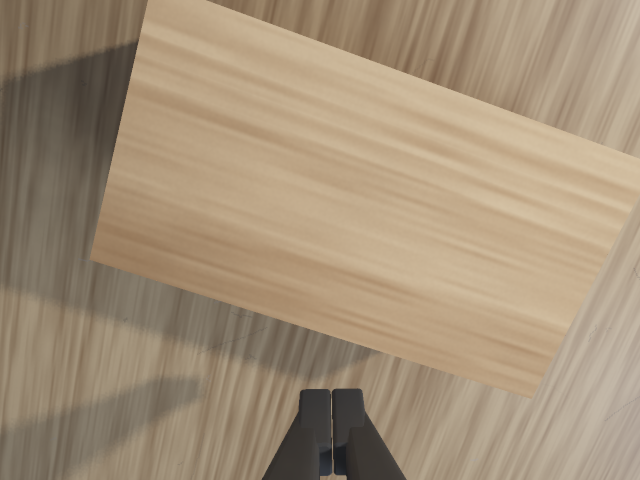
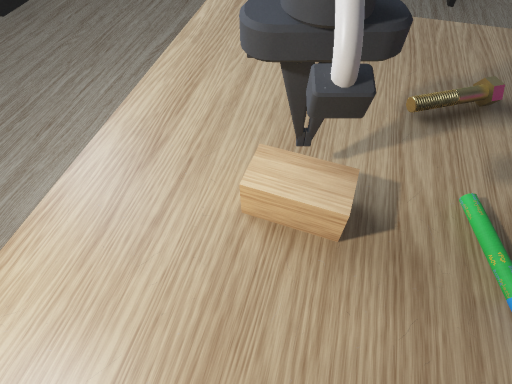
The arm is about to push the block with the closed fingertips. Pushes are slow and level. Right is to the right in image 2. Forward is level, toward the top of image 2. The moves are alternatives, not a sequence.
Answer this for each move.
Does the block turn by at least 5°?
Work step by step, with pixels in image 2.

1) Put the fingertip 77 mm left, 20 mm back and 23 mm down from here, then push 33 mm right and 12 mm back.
Center of mass: [297, 191]
Path: [226, 174] to [258, 184]
The line of the push goes through the center of mass.
That leaves almost no lever to turn it.
Answer: No.

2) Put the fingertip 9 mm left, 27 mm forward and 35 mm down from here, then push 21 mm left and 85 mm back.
Center of mass: [297, 191]
Path: [288, 149] to [273, 212]
Looking along the push, its line passes 20 mm right of the center of mass.
Pushing on the right turns it counterclockwise.
Answer: Yes.

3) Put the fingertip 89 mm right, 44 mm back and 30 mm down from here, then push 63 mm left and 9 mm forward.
Center of mass: [297, 191]
Path: [393, 197] to [328, 190]
Looking along the push, its line passes 14 mm right of the center of mass.
Pushing on the right turns it counterclockwise.
Answer: Yes.

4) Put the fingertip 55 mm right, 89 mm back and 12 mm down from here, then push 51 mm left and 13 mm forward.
Center of mass: [297, 191]
Path: [375, 229] to [313, 216]
Looking along the push, its line passes 28 mm left of the center of mass.
Pushing on the left turns it clockwise.
Answer: Yes.

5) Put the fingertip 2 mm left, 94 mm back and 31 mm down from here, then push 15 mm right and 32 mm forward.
Center of mass: [297, 191]
Path: [305, 243] to [318, 213]
Looking along the push, its line passes 25 mm right of the center of mass.
Pushing on the right turns it counterclockwise.
Answer: Yes.

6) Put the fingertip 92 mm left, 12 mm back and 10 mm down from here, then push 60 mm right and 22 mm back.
Center of mass: [297, 191]
Path: [210, 160] to [271, 177]
Looking along the push, its line passes 2 mm left of the center of mass.
That leaves almost no lever to turn it.
Answer: No.
